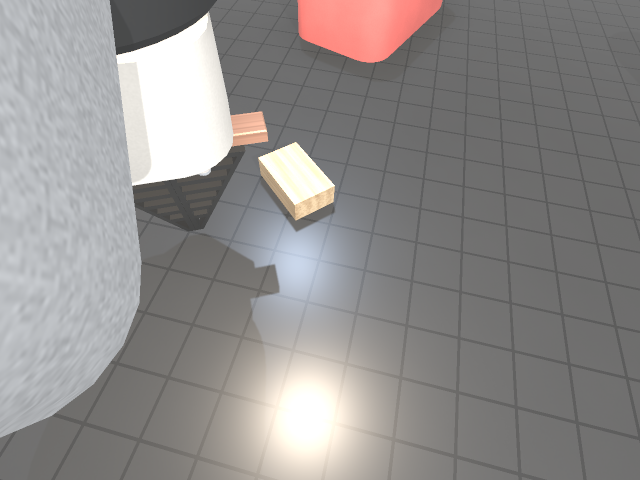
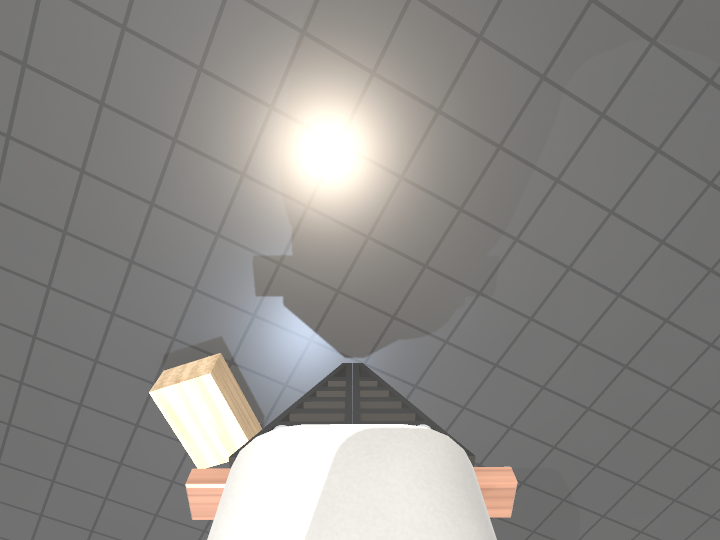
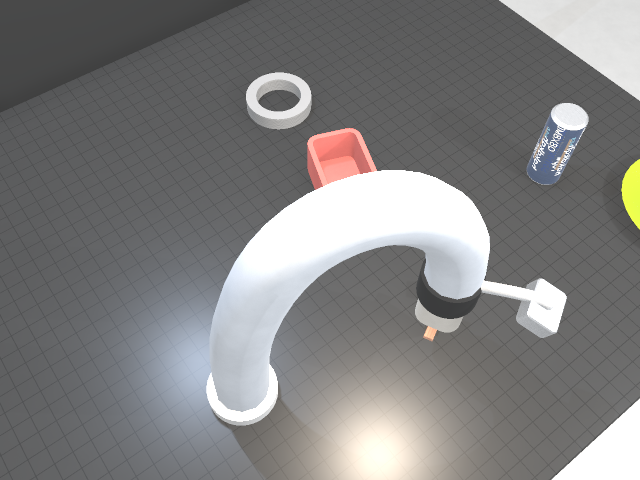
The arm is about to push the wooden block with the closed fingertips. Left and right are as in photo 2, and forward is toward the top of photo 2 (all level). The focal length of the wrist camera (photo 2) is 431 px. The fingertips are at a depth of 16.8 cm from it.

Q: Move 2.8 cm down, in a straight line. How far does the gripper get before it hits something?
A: About 0.7 cm
